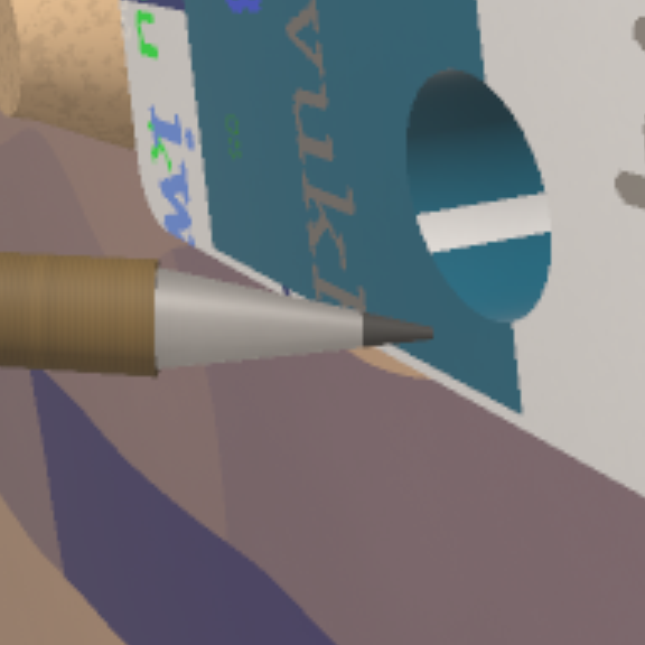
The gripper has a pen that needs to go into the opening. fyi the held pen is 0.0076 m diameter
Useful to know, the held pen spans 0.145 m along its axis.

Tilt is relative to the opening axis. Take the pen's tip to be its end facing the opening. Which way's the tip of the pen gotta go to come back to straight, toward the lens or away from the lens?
Away
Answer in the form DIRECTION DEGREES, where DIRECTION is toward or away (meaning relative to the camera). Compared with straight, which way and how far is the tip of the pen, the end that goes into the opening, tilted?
toward 22
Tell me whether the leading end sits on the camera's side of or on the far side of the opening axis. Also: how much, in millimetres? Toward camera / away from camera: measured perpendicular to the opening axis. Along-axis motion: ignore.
Far side, 5 mm
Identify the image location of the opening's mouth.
(473, 194)
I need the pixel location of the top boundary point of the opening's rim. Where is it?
(438, 72)
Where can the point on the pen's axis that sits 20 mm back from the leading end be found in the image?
(113, 315)
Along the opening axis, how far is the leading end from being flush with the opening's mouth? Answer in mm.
2 mm
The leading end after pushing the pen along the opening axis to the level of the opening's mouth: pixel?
(465, 327)
